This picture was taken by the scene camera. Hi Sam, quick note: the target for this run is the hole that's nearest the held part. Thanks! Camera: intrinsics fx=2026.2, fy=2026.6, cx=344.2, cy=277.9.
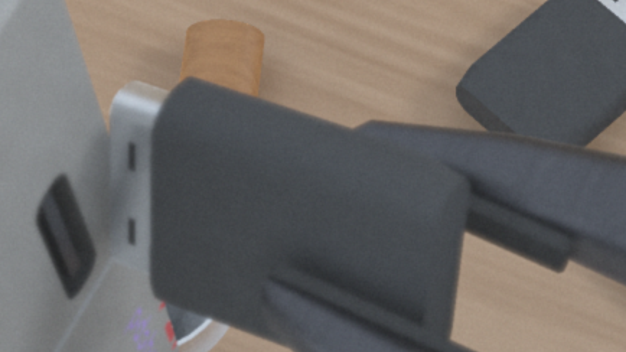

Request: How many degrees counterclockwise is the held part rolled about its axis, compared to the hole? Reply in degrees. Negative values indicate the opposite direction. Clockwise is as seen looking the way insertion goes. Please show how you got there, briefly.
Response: Across its tip, its midline runs from (123, 85) to (123, 255)
Matched to the hole, that would run from (97, 118) to (147, 222)
So it's rolled about 28° clockwise
Answer: -28

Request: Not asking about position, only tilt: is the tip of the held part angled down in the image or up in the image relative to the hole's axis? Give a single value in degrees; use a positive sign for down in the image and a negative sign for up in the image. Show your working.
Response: Tip at (123, 173)
30 mm back along its center line: (339, 248)
If it were straight, that would be at (338, 266)
The difference has a component of 16.4 px up in the image
At about 8.32 px/mm, that's 16.4 / 8.32 = 2.0 mm
Its rear end leans asin(2.0 / 30) = 4° that way, so its tip points down in the image
Answer: 4

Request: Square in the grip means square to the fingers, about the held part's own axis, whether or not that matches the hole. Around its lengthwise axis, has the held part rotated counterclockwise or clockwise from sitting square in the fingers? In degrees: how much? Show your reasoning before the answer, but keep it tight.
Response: Across its tip, its midline runs from (123, 85) to (123, 255)
Square in the fingers, that would run from (97, 118) to (147, 223)
So it's rolled about 28° clockwise
Answer: clockwise, 28°

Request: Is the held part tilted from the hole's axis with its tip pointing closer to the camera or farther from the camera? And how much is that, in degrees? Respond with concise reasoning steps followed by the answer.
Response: Tip at (123, 173)
30 mm back along its center line: (339, 248)
If it were straight, that would be at (338, 266)
The difference has a component of 5.4 px closer to the camera
At about 2.01 px/mm, that's 5.4 / 2.01 = 2.7 mm
Its rear end leans asin(2.7 / 30) = 5° that way, so its tip points farther from the camera
Answer: farther, 5°

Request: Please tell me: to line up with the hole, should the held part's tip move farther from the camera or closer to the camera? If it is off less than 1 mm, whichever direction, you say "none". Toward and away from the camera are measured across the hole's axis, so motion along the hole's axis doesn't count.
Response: closer

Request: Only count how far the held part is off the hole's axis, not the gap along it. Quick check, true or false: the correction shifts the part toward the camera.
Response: True
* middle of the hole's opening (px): (67, 238)
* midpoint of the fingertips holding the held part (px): (307, 216)
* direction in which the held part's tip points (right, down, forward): [-0.89, -0.32, 0.32]
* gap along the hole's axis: 1.5 mm
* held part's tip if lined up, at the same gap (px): (78, 243)
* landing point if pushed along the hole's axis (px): (113, 168)
